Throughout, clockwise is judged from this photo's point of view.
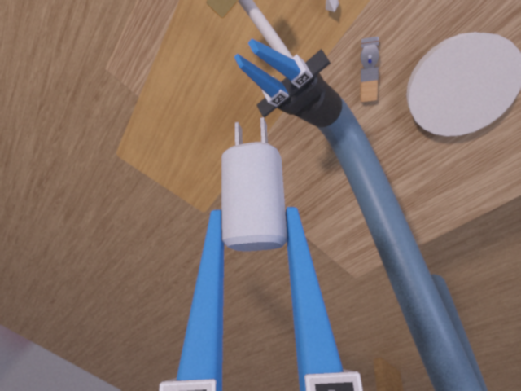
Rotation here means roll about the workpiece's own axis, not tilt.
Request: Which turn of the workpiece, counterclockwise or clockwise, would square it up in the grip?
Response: clockwise
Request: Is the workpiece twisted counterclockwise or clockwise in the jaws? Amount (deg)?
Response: 15° counterclockwise
